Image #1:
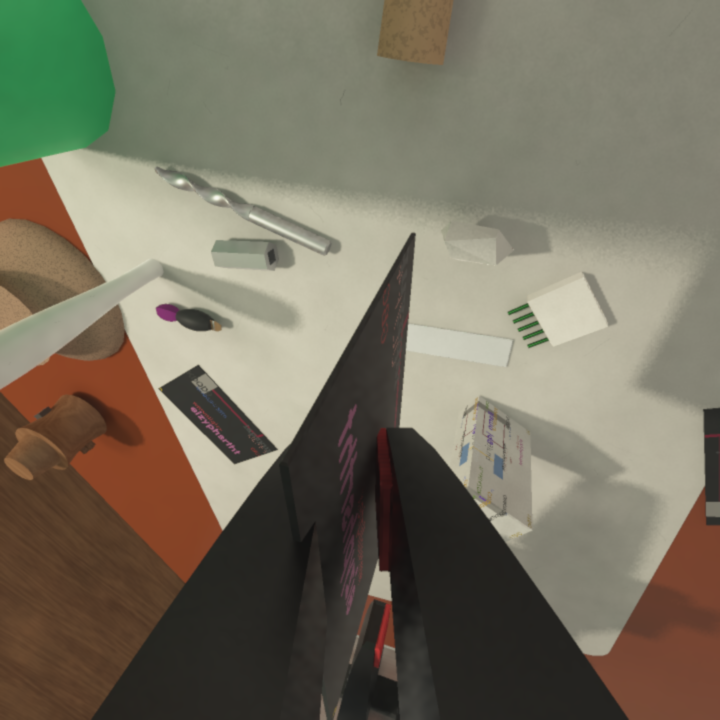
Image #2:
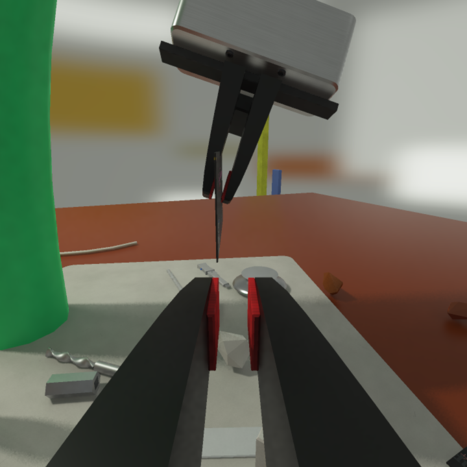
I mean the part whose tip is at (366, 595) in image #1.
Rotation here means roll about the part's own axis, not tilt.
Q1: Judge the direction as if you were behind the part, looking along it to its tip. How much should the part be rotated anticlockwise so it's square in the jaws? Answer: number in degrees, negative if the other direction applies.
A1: 17
